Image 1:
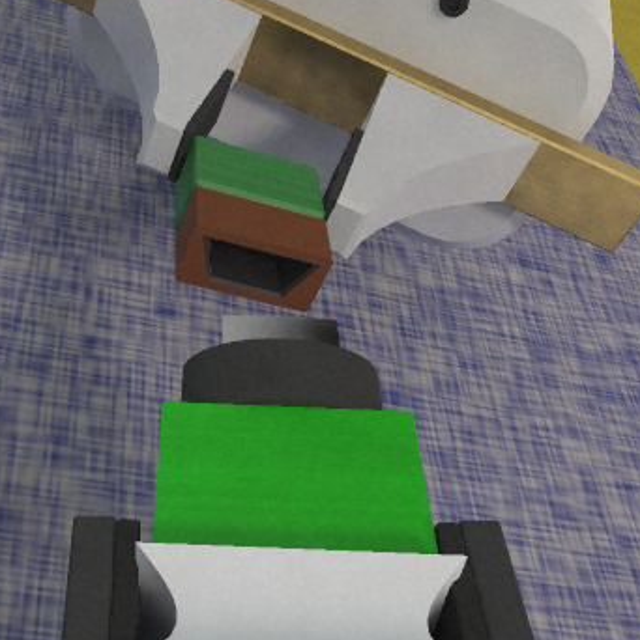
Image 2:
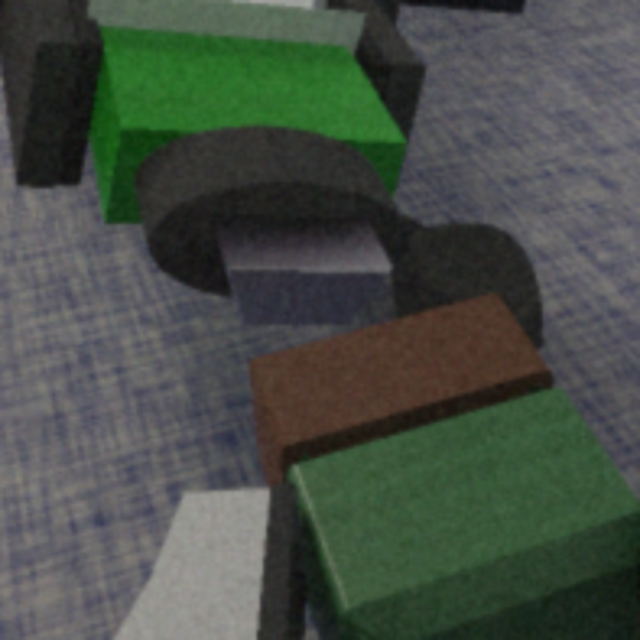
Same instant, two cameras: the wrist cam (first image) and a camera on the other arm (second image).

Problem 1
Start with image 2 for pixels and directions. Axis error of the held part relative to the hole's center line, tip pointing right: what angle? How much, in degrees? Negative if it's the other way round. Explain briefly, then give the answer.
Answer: Tip at [305, 297]
50 mm back along its center line: [204, 41]
If it were straight, that would be at [189, 44]
The difference has a component of 14.6 px right
At about 8.68 px/mm, that's 14.6 / 8.68 = 1.7 mm
Its tail end leans asin(1.7 / 50) = 2° that way, so its tip points left
Answer: -2
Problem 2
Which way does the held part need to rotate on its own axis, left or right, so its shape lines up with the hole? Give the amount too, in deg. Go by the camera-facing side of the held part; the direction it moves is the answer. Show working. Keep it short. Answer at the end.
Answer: Across its tip, its midline runs from [226, 296] to [380, 298]
Matched to the hole, that would run from [225, 316] to [382, 279]
So it's rolled about 16° right
Answer: left, 16°
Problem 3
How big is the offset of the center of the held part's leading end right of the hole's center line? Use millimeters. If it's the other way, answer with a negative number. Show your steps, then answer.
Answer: Tip at [305, 297], hole at [381, 378]
Gap along the axis ≈ 11.4 mm
Pushed straight in, it lands at [346, 389]
Its miss has a component of 36.1 px left
Scale that way ≈ 13.65 px/mm
Offset = 36.1 / 13.65 = 2.6 mm
Answer: -2.6
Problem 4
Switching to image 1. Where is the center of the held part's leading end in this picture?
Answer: [277, 331]
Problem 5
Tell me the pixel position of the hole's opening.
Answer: [253, 270]
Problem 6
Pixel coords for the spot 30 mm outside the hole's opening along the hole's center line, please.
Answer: [266, 434]
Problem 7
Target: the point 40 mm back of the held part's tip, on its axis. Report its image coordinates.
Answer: [291, 597]
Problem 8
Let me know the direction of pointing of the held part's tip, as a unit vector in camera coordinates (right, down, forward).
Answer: [0.03, -0.70, 0.71]
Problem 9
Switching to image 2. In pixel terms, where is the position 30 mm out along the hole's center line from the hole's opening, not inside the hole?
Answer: [280, 174]
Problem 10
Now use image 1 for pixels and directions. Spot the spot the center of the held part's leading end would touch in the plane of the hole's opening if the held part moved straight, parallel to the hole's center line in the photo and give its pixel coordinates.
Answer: [272, 275]
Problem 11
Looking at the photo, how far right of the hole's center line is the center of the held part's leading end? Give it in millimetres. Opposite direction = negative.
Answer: 2.4
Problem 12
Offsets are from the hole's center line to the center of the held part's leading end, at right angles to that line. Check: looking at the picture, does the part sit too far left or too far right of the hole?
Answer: Too far right
